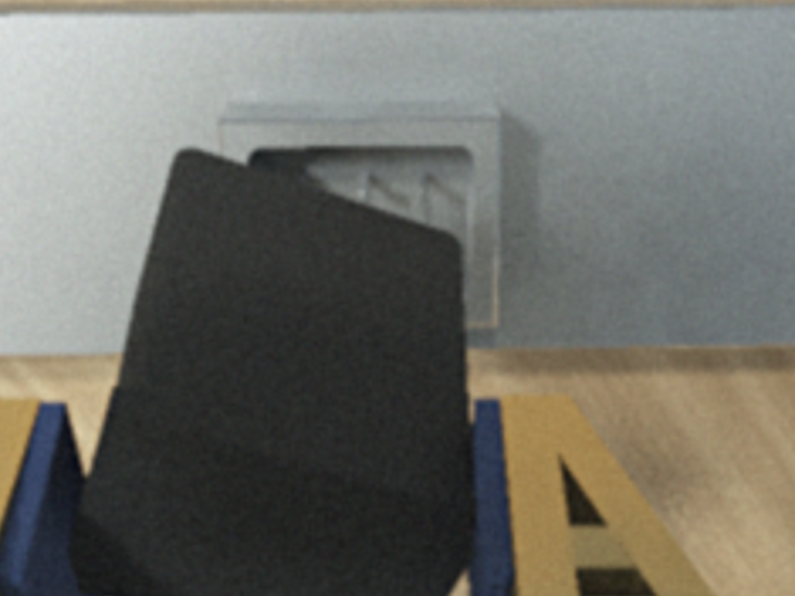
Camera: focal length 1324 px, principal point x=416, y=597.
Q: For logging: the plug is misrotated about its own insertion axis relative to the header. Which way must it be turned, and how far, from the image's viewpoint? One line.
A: counterclockwise 21 degrees
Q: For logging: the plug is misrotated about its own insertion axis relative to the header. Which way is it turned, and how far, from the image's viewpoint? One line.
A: clockwise 21 degrees
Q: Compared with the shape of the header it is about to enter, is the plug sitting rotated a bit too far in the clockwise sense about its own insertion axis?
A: Yes
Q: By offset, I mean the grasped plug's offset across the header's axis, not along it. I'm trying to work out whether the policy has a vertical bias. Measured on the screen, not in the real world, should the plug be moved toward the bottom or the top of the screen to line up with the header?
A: Bottom
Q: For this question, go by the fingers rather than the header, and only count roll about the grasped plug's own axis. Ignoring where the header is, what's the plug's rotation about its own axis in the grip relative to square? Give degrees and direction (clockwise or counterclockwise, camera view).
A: 21° clockwise
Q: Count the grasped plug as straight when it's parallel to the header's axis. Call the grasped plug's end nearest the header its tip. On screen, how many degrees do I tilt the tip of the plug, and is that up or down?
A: 22°, down
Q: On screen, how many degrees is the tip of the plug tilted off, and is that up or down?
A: 22°, up
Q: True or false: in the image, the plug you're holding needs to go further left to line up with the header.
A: False
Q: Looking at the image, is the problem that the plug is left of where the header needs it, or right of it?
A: It's left of it.
